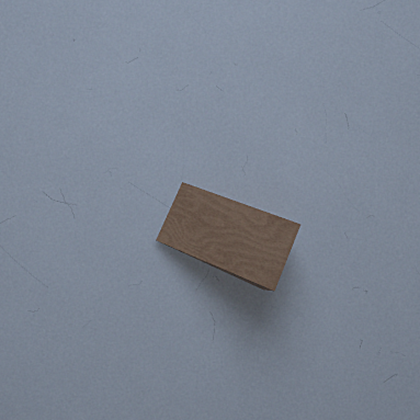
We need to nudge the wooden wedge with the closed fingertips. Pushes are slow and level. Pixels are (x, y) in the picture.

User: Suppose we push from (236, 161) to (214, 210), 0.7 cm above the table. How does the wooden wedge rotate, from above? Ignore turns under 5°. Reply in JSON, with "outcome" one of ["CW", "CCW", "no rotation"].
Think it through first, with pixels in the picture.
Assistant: In the picture, it goes mostly down.
The center of mass is at (239, 240).
The push's line passes left of the center of mass.
Pushing down, left of the center of mass, turns it counterclockwise.
Answer: {"outcome": "CCW"}
